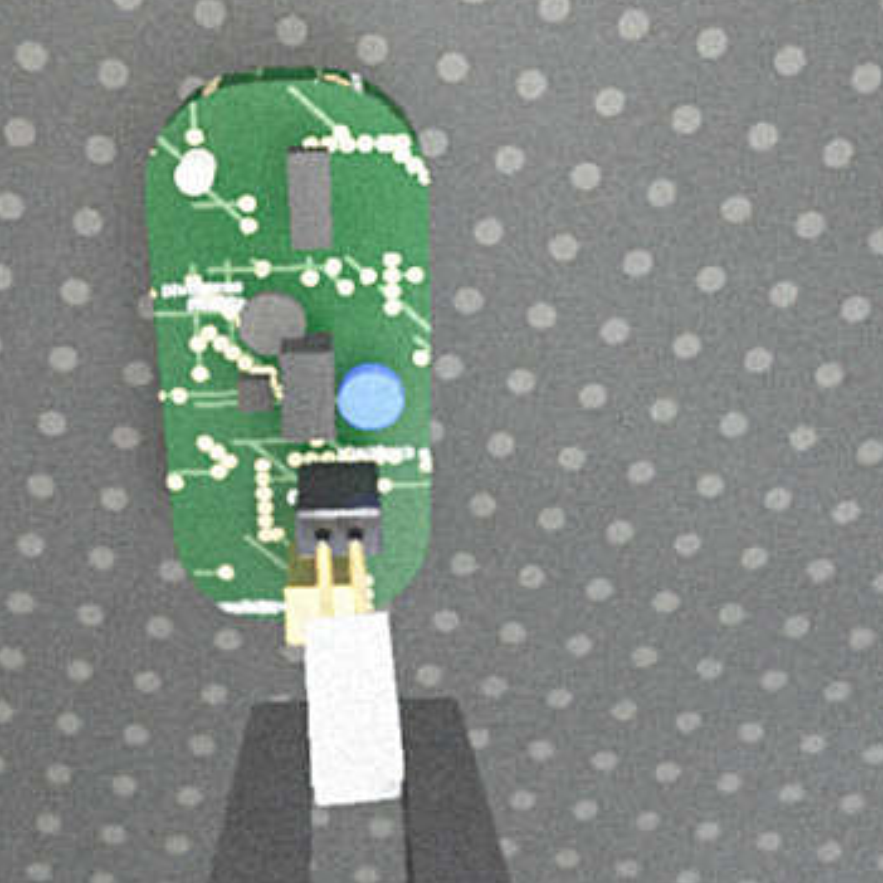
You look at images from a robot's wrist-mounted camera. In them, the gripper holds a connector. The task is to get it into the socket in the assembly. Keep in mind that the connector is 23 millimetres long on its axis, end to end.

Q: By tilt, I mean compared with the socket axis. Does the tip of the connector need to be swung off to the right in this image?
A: Yes.
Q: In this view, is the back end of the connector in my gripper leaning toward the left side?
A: No
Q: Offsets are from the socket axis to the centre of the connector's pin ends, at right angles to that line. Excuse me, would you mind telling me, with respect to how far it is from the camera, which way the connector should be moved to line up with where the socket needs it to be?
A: Nearer the camera
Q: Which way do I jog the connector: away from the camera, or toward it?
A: toward
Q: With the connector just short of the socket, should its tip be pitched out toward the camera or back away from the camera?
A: Back away from the camera
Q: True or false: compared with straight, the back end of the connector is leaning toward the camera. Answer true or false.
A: false
